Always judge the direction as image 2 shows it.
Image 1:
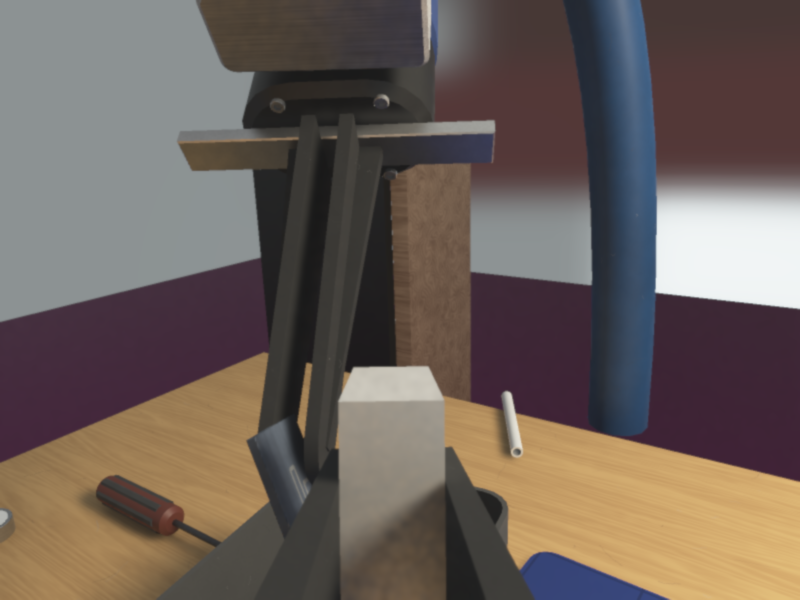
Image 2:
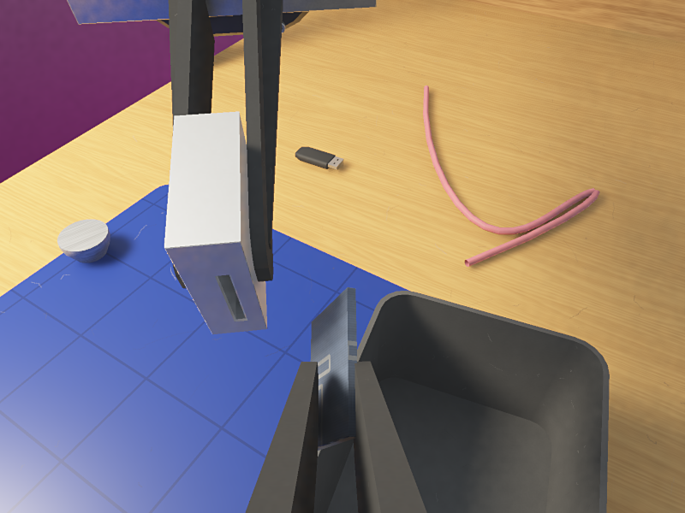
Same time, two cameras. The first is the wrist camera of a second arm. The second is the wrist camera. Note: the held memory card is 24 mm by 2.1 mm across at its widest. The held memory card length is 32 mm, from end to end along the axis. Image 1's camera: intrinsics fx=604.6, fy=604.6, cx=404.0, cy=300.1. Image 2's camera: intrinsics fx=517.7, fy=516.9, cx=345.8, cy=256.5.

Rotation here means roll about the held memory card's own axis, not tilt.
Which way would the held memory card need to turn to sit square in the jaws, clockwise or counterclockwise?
counterclockwise
